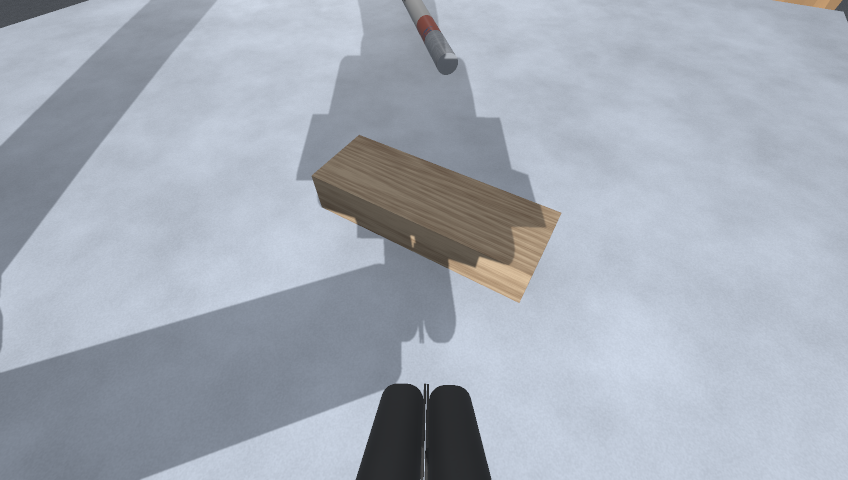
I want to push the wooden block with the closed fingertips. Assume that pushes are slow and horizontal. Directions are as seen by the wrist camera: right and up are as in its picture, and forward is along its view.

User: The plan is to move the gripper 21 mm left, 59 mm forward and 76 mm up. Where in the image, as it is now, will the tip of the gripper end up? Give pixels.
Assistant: (380, 185)

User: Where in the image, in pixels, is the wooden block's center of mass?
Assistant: (430, 209)

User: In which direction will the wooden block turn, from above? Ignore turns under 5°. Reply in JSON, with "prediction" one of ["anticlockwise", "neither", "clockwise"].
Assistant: {"prediction": "clockwise"}
